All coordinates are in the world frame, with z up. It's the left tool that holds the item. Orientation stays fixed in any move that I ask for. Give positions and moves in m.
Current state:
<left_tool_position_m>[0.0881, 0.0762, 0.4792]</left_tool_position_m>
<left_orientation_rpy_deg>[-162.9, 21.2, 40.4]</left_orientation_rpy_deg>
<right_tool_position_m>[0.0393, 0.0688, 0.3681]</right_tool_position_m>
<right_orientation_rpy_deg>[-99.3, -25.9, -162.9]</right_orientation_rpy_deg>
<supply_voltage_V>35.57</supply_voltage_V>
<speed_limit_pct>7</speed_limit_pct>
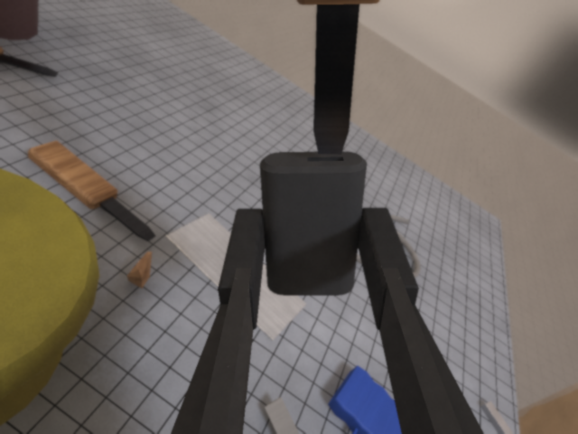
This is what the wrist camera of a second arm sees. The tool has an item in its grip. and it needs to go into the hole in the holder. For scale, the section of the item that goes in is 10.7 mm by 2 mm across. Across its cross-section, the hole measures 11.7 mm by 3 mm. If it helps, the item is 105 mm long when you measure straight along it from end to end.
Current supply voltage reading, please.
35.57 V
